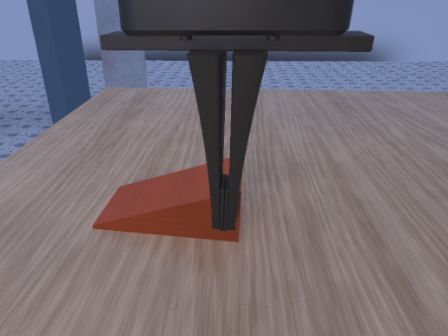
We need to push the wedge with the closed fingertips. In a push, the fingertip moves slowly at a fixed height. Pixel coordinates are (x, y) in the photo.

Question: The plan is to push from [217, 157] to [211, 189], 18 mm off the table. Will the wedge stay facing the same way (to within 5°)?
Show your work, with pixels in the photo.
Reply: In the photo, it goes mostly down.
The center of mass is at [190, 199]. Projected to the push's height, it's at [190, 193].
The push's line passes right of the center of mass.
Pushing down, right of the center of mass, turns it clockwise.
Answer: No
